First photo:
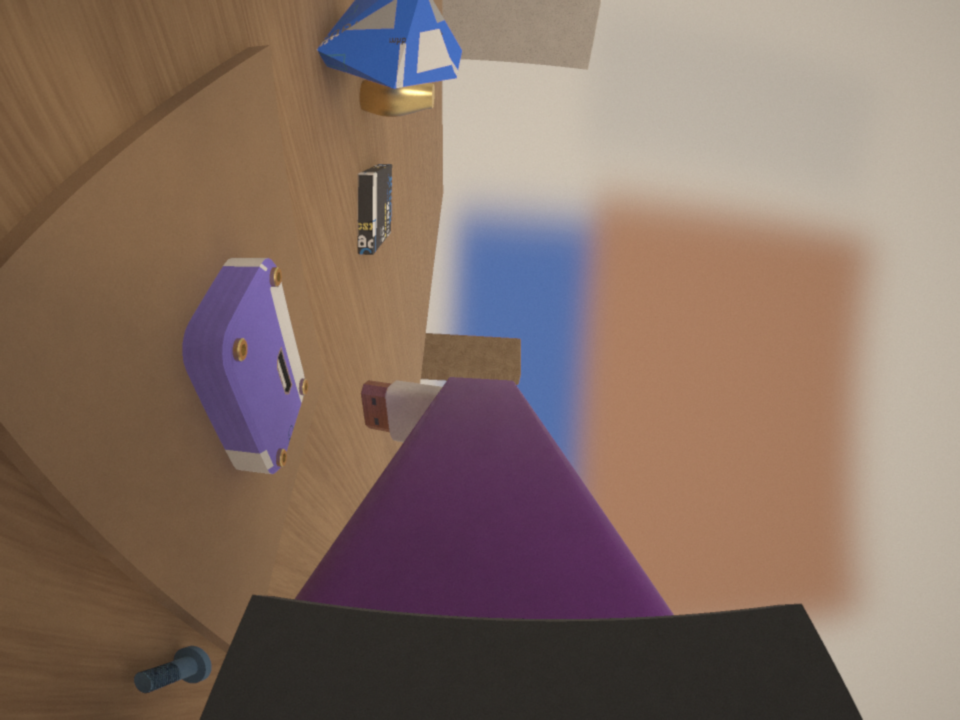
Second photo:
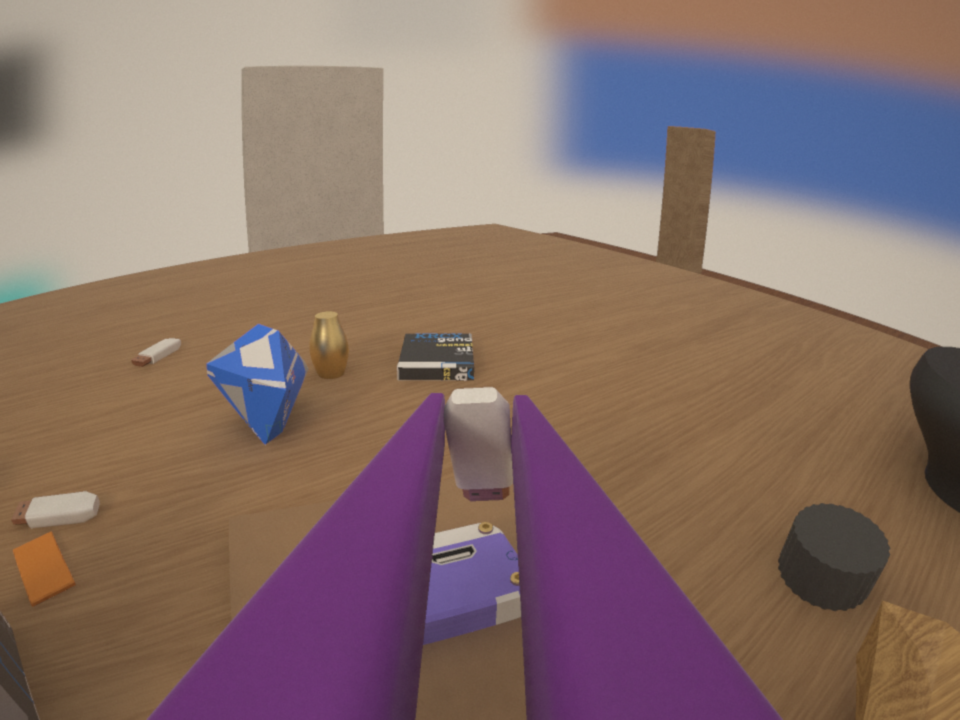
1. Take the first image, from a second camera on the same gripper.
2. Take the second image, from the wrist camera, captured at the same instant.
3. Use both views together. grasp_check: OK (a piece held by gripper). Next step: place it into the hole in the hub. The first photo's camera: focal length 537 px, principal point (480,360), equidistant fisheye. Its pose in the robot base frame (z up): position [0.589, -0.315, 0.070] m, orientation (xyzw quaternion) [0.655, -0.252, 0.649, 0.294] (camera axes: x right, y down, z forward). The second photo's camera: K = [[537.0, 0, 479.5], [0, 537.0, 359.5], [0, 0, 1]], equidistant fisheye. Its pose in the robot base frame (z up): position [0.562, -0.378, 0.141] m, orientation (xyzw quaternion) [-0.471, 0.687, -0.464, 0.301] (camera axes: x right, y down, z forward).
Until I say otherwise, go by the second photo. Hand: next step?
Swing the piece's tail end 6 degrees to the right and 20 degrees away from the viewer, pivoting on its tip. Roll it 23 degrees anticlockwise, as seen from its tail end. Move the piece 10.0 mm to the left and 3.5 mm toward the viewer. Then guide it straight in.
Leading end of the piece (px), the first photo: (366,405)
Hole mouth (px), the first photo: (283,373)
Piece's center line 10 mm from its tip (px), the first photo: (397,411)
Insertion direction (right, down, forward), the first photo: [-1.00, -0.06, -0.01]
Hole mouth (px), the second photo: (453,555)
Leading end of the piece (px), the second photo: (486,495)
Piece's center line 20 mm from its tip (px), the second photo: (481,456)
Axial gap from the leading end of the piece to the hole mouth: 22.5 mm
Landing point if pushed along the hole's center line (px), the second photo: (484,548)
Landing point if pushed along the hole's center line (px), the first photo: (291,400)

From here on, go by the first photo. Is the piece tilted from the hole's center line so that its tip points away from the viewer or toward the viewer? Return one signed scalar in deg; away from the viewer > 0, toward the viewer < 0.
21

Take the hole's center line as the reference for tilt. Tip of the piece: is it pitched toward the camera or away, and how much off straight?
Away, 21°
